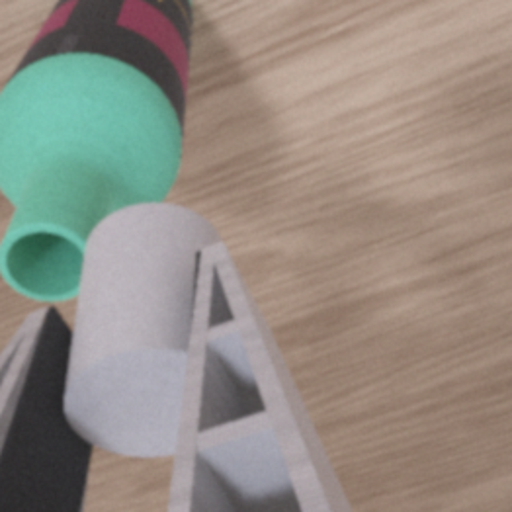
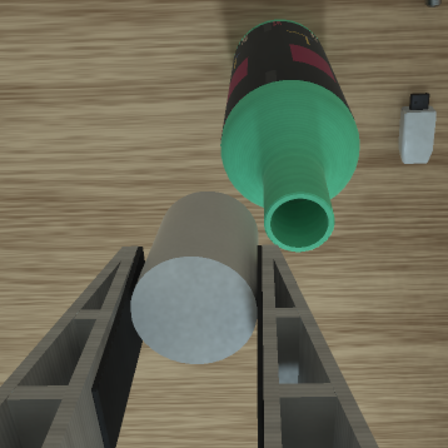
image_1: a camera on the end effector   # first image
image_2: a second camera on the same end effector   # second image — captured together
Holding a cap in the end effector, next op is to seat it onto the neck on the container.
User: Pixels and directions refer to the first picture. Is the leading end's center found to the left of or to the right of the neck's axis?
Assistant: right
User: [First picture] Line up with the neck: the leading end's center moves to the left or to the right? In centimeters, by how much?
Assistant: left, 1.57 cm
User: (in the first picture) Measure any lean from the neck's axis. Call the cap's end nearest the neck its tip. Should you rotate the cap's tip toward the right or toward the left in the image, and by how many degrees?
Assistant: Toward the right, 4°
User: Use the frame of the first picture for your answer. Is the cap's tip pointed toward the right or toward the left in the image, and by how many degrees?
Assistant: Toward the left, 4°
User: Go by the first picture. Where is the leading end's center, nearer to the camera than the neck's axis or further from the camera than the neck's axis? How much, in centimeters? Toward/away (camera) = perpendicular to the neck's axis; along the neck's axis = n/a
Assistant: nearer, 1.09 cm
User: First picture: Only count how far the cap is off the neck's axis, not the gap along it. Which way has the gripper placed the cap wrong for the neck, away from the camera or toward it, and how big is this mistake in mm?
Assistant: Toward the camera, 10.9 mm.
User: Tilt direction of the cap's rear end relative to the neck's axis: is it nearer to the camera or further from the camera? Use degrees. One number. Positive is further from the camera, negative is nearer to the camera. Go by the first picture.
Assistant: 5
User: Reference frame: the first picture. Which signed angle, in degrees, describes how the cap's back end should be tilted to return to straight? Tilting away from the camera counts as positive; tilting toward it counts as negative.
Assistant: -5°
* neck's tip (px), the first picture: (46, 264)
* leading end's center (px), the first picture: (155, 255)
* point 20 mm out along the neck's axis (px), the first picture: (15, 358)
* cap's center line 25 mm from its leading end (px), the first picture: (152, 401)
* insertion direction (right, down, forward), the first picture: [-0.01, -0.47, 0.88]
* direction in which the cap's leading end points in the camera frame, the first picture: [-0.06, -0.56, 0.83]
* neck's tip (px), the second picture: (299, 223)
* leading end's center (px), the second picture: (209, 235)
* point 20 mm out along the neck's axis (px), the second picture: (307, 284)
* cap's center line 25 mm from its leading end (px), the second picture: (194, 310)
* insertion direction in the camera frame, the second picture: [0.00, -0.43, 0.91]
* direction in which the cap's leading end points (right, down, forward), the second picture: [0.01, -0.32, 0.95]
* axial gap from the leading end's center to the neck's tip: 0.63 cm
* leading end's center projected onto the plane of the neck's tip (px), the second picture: (211, 218)
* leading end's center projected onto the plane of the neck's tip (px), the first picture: (158, 230)
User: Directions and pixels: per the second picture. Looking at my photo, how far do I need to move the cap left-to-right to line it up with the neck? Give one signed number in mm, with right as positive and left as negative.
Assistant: +19.0 mm
